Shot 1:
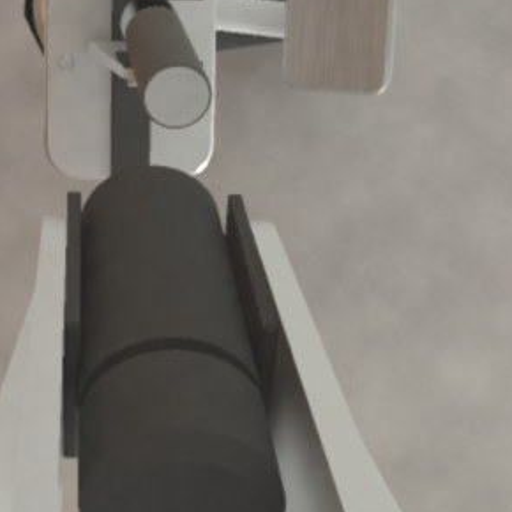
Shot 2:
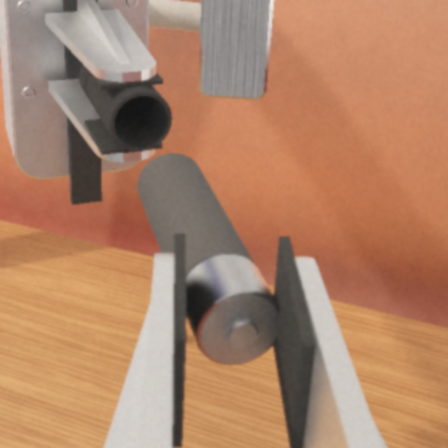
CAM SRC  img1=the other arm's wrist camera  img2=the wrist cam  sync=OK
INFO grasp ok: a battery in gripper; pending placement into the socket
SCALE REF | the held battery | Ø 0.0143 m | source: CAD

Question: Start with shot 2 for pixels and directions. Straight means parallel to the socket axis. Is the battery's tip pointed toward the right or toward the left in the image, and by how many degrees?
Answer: Toward the right, 4°

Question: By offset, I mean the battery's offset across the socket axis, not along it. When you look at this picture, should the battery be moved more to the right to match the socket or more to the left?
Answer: right

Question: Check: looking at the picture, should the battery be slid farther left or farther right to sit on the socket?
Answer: Farther right

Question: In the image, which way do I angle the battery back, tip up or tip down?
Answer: Tip down

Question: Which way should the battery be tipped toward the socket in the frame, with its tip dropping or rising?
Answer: dropping

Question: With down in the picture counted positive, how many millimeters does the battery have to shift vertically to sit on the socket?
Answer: 9.8 mm

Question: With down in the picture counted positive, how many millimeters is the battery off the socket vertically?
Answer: -9.8 mm

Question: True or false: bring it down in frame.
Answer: True
